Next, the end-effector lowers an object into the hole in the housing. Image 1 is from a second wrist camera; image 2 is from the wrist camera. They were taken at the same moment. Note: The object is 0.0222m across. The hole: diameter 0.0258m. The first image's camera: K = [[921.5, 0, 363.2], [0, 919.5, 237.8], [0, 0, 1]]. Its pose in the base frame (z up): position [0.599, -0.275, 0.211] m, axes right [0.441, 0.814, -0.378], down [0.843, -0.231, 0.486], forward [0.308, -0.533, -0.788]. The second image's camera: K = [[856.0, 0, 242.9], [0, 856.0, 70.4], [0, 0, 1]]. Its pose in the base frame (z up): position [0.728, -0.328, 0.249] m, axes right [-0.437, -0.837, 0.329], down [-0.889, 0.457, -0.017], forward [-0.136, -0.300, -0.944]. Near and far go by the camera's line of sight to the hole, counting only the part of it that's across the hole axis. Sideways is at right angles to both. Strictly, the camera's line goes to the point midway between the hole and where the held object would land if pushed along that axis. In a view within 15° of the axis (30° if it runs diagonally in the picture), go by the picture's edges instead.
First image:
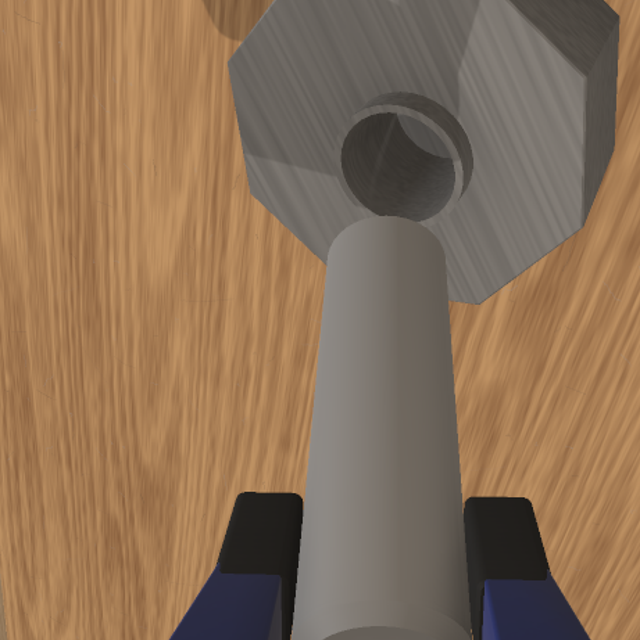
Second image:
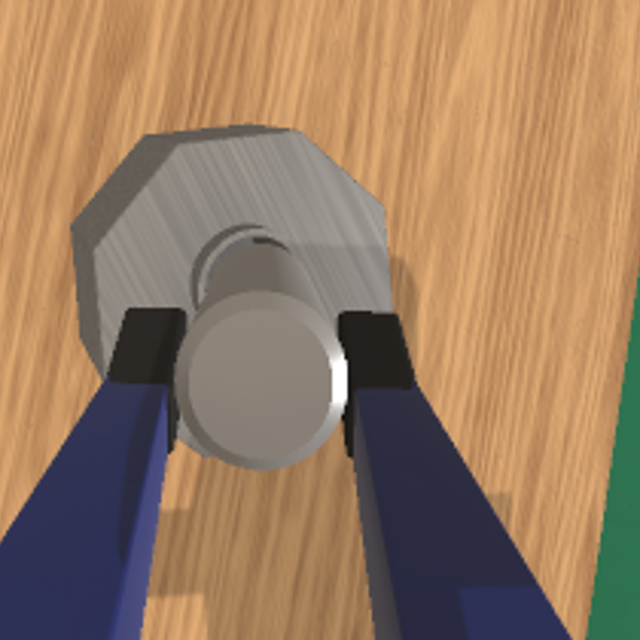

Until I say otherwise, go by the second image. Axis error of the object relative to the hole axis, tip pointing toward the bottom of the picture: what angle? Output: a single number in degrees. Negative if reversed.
6

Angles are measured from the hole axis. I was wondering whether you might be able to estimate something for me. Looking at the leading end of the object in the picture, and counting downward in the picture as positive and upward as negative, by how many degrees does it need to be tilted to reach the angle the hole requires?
-6°

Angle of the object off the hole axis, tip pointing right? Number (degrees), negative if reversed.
20

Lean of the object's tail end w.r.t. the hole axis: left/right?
left

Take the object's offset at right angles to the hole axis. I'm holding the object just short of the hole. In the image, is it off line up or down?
up
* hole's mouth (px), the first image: [396, 169]
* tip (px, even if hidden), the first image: [386, 257]
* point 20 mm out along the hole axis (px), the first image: [360, 213]
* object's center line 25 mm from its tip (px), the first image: [385, 349]
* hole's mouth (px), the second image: [254, 287]
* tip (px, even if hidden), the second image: [261, 294]
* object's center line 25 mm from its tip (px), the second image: [261, 313]
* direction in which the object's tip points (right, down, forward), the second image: [0.02, 0.12, 0.99]
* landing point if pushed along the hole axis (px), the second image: [224, 270]
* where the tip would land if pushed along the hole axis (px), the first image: [430, 195]
